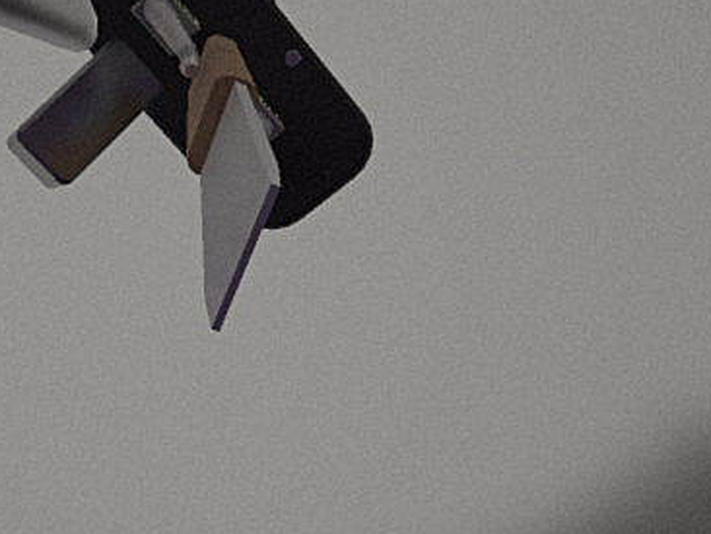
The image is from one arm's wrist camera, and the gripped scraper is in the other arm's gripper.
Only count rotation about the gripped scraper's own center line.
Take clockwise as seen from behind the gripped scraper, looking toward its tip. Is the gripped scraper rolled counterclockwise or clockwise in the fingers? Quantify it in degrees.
clockwise, 29°

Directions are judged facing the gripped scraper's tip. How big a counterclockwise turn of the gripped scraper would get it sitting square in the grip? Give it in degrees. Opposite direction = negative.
-29
